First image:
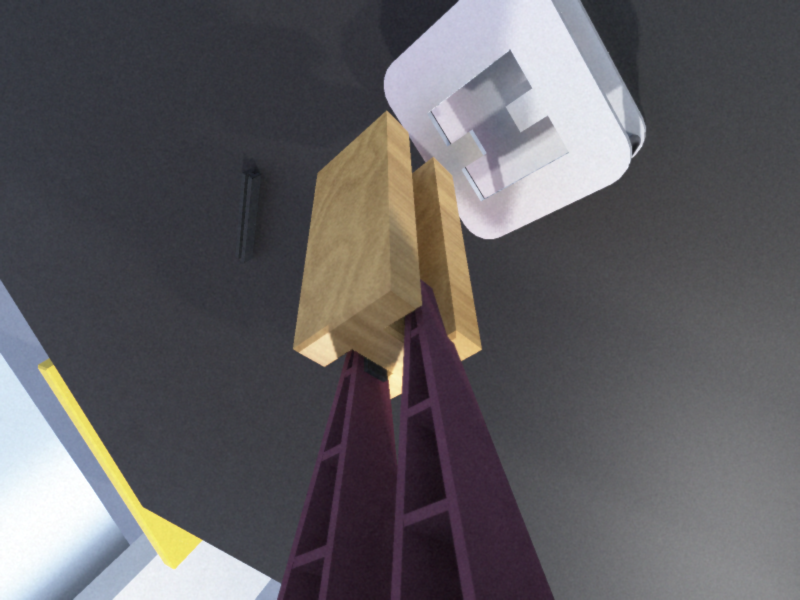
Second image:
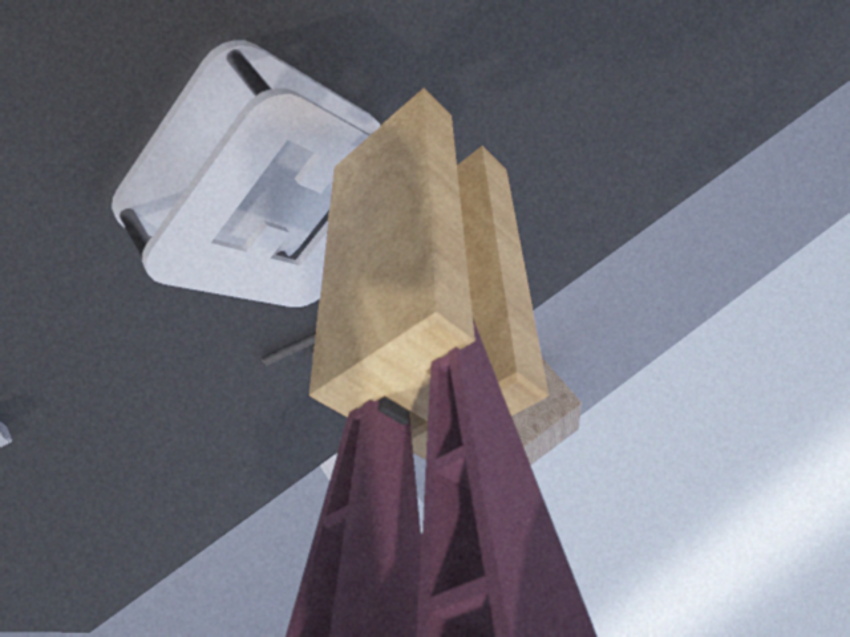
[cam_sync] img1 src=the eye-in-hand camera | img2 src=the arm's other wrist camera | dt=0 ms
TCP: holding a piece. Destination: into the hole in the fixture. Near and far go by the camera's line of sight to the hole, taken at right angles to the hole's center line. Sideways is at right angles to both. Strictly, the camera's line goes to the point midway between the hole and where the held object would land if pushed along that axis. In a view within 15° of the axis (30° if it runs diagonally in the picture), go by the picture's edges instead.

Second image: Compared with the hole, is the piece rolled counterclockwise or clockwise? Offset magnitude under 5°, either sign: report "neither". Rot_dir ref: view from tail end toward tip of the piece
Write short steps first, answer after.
Across its tip, its midline runs from [380, 197] to [463, 131]
Matched to the hole, that would run from [380, 197] to [463, 131]
So it's rolled about 0°
So: neither
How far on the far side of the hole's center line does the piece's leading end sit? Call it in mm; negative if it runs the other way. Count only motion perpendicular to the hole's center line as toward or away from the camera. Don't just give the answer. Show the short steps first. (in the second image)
The second image: tip at [420, 165], hole at [294, 209]
The first image: tip at [385, 172], hole at [494, 132]
Let g be the gap along the axis, d the offset away from the second image's camera, and s the offset to the right in the second image
s ≈ 38.3 mm
In the second image it looks 11.4 mm out along the axis: 0.77 g + 0.63 d - 0.07 s = 11.4
In the first image it looks -11.3 mm across the axis (down is positive): -0.95 d - 0.33 s = -11.3
Solving: g = 19.4 mm, d = -1.4 mm
So: -1.4
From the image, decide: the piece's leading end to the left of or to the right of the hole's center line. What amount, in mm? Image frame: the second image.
right, 38.3 mm
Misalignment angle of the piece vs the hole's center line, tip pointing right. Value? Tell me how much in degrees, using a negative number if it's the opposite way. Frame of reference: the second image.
24
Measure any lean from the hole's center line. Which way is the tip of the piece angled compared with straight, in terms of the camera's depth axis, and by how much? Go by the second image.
Away from the camera, 25°
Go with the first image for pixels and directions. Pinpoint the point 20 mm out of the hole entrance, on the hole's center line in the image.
[471, 148]
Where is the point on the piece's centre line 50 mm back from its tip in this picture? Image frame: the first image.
[386, 260]
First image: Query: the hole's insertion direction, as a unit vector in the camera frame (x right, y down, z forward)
[0.51, -0.50, 0.70]
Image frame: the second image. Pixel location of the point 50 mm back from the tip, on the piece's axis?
[425, 281]
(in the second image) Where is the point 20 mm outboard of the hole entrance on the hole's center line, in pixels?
[325, 251]
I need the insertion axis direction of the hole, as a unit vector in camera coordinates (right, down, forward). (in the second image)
[-0.56, -0.70, 0.44]
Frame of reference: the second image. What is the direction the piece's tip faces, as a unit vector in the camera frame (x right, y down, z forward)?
[-0.03, -0.73, 0.69]
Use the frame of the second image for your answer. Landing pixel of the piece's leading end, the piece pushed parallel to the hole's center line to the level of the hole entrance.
[385, 128]
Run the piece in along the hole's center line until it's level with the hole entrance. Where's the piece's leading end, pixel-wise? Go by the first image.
[410, 156]
